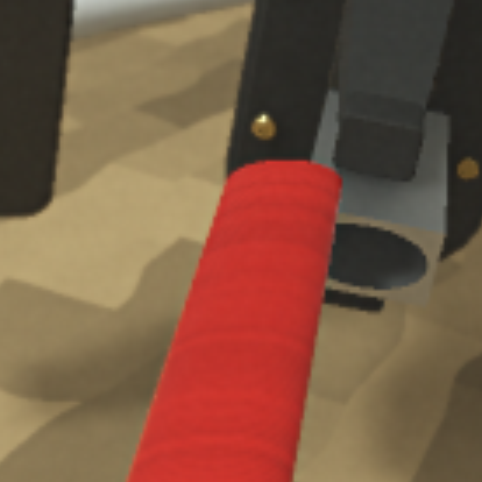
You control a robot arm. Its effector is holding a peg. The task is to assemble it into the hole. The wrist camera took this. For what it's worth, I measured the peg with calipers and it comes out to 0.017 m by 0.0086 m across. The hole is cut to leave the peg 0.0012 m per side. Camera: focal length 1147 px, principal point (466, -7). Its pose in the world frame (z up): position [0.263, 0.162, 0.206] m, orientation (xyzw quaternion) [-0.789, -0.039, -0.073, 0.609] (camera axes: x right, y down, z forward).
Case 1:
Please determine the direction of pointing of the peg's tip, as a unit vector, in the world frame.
[0.00, 0.98, 0.17]
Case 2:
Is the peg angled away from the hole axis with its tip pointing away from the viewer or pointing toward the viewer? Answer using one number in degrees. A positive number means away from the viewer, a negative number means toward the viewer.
-3.7
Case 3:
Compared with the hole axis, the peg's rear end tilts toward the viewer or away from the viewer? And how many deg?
away, 3.7 degrees
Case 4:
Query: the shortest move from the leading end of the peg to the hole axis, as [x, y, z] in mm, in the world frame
[13.1, 1.2, -11.8]
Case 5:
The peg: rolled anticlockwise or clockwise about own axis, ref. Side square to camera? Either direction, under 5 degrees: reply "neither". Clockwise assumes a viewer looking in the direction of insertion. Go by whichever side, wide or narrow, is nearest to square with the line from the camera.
anticlockwise
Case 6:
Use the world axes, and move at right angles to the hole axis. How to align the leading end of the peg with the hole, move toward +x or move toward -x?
+x
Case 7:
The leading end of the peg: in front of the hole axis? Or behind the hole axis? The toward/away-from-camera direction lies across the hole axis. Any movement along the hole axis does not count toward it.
in front
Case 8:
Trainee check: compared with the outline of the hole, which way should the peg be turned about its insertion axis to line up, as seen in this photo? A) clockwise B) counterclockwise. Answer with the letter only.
A
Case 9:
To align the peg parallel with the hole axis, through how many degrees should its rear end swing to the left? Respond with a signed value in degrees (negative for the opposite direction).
0.9
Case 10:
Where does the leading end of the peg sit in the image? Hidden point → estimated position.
(284, 181)
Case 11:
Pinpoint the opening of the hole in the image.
(364, 256)
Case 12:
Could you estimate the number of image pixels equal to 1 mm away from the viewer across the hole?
5.7
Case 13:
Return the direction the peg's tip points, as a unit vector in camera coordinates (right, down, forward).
[0.00, -0.42, 0.91]
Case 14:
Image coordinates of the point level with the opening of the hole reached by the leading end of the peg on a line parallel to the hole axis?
(286, 175)
